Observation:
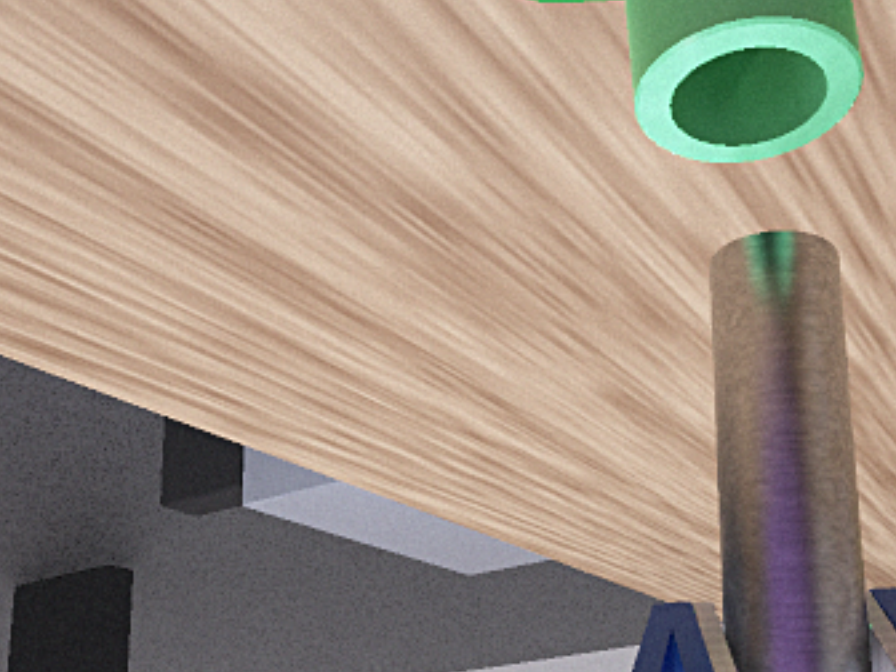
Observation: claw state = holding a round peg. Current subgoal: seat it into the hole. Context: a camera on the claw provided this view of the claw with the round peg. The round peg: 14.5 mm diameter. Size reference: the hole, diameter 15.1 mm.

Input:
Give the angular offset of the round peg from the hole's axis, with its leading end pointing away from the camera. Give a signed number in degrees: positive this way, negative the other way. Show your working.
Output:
If it were straight, the round peg would be seen about 63° from end-on
It's seen about 62° from end-on
Its tail end leans 63 - 62 = 1° nearer to the camera, so its leading end points further from the camera
So: 1
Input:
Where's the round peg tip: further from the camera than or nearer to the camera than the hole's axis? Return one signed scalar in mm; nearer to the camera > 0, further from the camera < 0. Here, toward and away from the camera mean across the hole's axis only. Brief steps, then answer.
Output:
Leading end at [773, 263], hole at [748, 99]
Gap along the axis ≈ 6.5 mm
Pushed straight in, it lands at [767, 213]
Its miss has a component of 114.2 px further from the camera
Scale that way ≈ 5.28 px/mm
Offset = 114.2 / 5.28 = 21.6 mm
So: -21.6
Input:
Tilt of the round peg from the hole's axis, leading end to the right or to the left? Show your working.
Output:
Leading end at [773, 263]
30 mm back along its center line: [788, 521]
If it were straight, that would be at [806, 520]
The difference has a component of 17.7 px to the left
At about 9.71 px/mm, that's 17.7 / 9.71 = 1.8 mm
Its tail end leans asin(1.8 / 30) = 3° that way, so its leading end points to the right
So: right
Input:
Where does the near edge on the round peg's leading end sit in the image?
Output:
[769, 231]
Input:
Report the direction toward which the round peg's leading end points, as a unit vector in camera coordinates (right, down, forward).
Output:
[-0.01, -0.95, 0.30]
